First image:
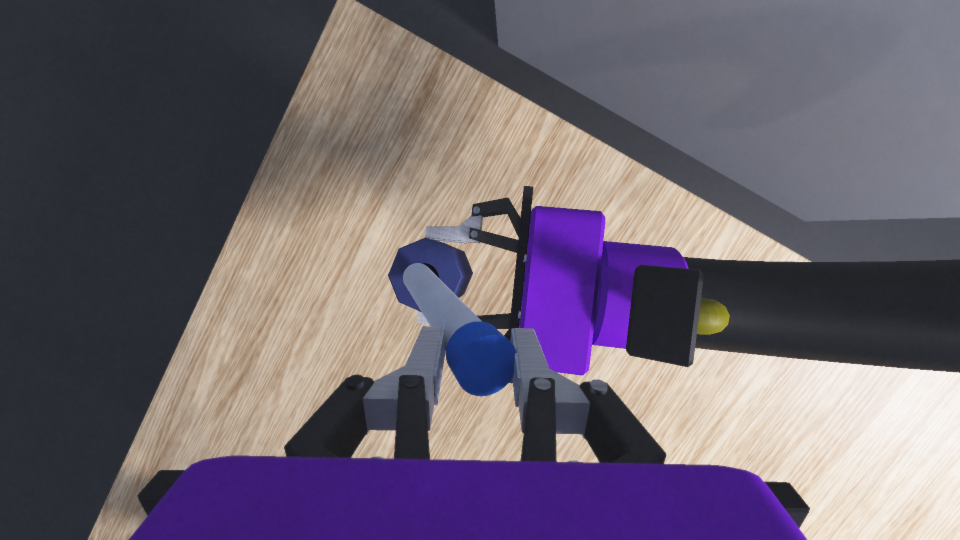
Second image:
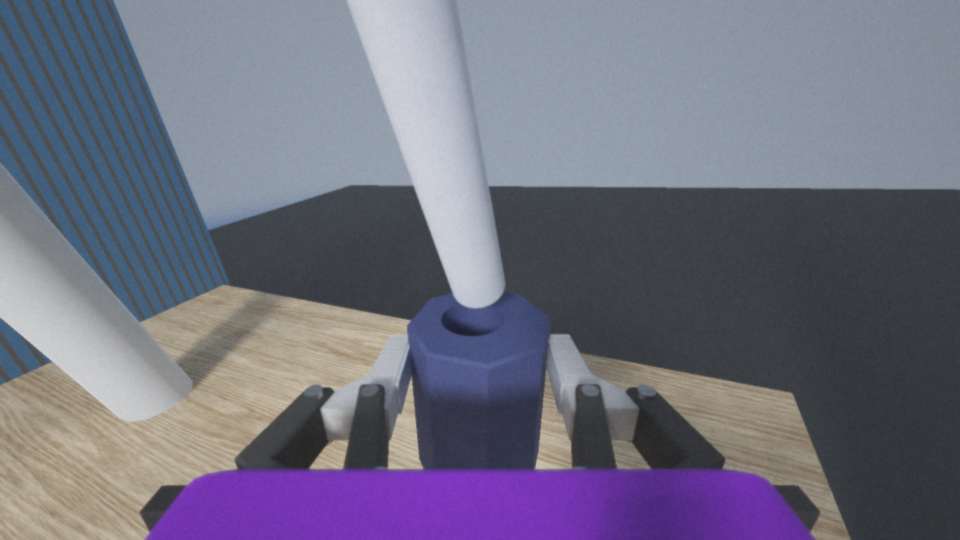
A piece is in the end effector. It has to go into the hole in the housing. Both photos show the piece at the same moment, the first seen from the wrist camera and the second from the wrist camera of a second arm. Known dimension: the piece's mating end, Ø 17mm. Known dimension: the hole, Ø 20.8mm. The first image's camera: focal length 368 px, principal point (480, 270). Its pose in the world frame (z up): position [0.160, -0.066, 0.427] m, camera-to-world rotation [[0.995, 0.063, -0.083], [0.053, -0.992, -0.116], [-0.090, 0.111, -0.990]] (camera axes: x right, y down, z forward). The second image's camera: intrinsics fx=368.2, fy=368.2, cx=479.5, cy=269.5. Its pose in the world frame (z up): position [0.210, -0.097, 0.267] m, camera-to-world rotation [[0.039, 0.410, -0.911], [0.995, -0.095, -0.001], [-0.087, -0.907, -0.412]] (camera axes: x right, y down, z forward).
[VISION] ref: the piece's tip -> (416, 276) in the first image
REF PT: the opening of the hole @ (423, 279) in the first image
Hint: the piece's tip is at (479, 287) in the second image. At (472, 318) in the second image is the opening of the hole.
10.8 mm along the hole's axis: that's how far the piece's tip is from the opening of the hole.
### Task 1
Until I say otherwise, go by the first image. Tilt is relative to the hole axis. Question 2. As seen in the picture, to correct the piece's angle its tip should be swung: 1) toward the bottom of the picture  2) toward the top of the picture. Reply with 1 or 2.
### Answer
1

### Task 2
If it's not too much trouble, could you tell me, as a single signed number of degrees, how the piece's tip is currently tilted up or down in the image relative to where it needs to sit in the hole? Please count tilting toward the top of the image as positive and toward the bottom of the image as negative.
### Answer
+11°

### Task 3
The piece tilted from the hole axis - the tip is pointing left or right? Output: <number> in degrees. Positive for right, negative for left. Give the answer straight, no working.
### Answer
-25

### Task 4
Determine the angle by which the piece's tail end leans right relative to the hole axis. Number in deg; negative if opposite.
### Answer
25

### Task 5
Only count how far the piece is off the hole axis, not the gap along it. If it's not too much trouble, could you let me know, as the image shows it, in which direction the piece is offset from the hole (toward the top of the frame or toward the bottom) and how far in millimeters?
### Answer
Toward the top of the frame, 2.3 mm

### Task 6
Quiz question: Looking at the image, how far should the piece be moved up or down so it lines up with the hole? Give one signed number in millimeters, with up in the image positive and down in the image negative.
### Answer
-2.3 mm
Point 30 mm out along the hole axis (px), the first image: (409, 282)
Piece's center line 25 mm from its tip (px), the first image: (425, 287)
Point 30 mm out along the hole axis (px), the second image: (471, 231)
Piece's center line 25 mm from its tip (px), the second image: (464, 232)
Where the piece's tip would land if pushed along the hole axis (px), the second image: (479, 316)
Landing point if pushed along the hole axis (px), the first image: (421, 275)

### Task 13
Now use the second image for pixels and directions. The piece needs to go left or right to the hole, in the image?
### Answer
Left

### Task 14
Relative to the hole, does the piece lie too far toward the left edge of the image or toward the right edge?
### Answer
It lies too far toward the right edge.
